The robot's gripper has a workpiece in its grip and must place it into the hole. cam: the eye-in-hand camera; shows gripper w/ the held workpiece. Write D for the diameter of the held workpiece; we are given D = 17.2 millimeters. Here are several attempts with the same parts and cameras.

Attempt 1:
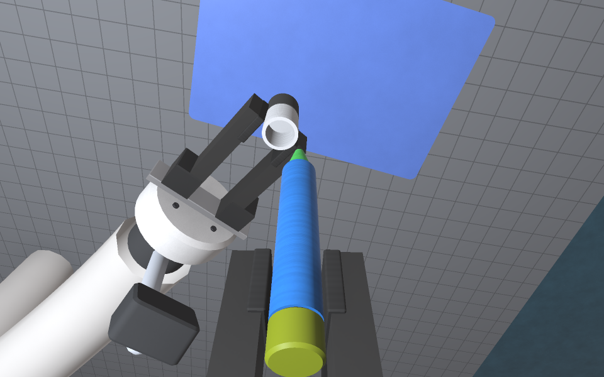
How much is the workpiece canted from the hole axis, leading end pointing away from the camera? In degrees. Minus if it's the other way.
0
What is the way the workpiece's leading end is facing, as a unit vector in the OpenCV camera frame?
[0.00, -0.56, 0.83]

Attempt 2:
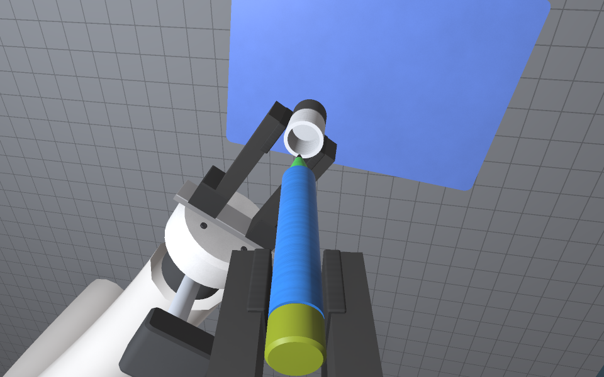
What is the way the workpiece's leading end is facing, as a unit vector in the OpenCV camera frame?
[0.00, -0.51, 0.86]

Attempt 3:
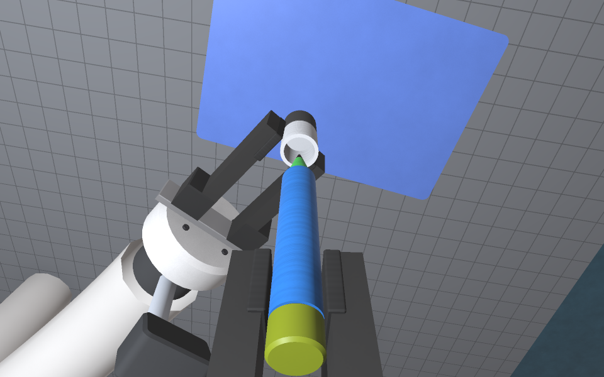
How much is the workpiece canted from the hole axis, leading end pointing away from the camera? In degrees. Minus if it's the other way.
0
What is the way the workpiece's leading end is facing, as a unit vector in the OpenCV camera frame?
[0.00, -0.51, 0.86]

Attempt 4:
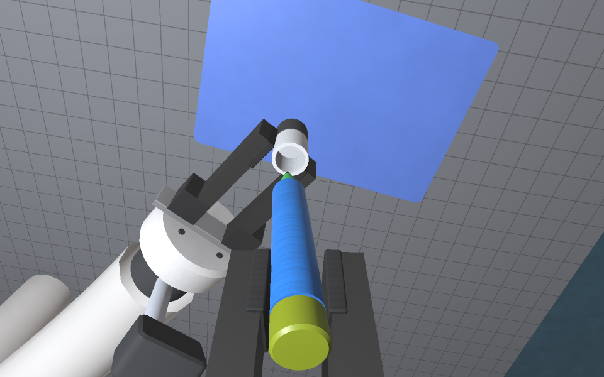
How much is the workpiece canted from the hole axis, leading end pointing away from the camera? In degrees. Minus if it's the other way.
7
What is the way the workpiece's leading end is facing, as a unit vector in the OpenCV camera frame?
[-0.07, -0.41, 0.91]

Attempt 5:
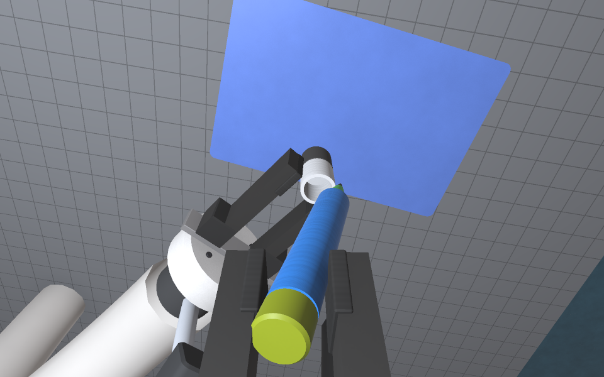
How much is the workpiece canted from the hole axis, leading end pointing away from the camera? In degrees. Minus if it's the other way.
12
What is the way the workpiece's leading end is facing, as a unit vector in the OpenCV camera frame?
[0.23, -0.34, 0.91]

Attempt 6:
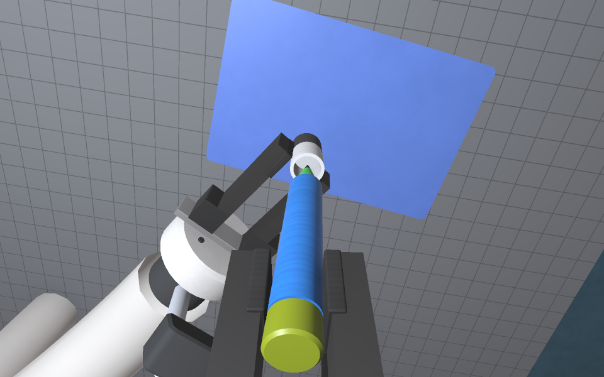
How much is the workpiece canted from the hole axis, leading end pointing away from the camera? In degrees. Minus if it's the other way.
0
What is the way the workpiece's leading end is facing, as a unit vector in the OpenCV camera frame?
[0.05, -0.45, 0.89]

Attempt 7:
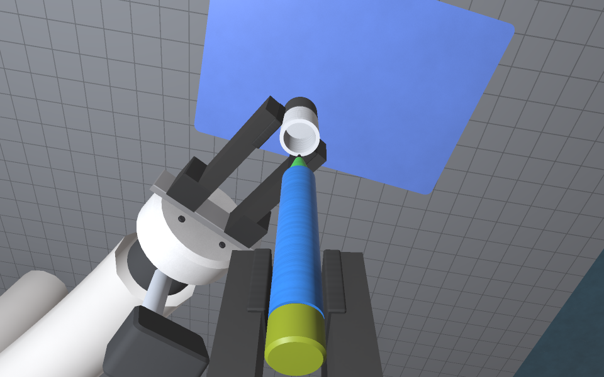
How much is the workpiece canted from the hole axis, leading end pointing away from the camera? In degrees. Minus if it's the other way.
0
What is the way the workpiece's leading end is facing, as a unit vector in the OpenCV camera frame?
[0.00, -0.51, 0.86]

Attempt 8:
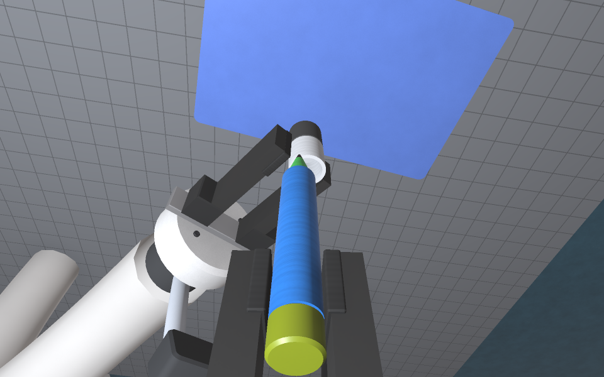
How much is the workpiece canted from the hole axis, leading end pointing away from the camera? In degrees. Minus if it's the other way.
8
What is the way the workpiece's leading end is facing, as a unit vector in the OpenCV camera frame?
[0.00, -0.51, 0.86]
